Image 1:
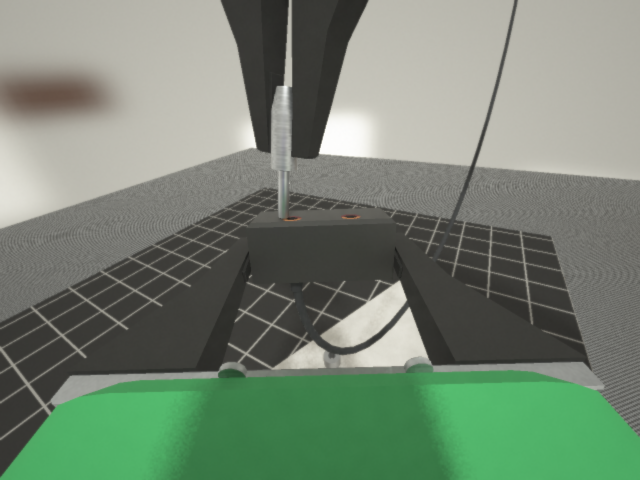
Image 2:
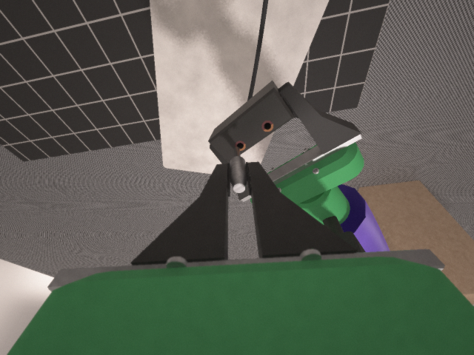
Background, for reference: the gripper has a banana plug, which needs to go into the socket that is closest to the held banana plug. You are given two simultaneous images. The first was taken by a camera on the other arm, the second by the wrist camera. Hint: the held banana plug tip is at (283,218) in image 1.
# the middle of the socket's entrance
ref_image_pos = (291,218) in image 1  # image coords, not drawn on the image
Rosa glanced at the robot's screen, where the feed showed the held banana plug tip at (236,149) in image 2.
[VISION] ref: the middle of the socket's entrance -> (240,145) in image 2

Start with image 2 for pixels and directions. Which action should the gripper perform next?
Tilt the banana plug's tail end 7° to the left and 2° further from the camera, pivoting on its tip. Shift the banana plug 1.7 mm to the right and 2.7 mm nearer to the camera. Then slide it straight in.
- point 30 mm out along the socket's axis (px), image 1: (285,131)
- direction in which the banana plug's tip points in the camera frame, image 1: [-0.08, 0.92, 0.39]
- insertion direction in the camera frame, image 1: [0.03, 0.95, 0.32]
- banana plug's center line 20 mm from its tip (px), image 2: (237,164)
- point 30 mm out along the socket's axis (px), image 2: (235,170)
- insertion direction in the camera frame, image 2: [0.11, -0.58, 0.81]
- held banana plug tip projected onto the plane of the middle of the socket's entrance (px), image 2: (237,148)
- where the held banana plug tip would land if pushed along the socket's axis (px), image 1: (283,219)
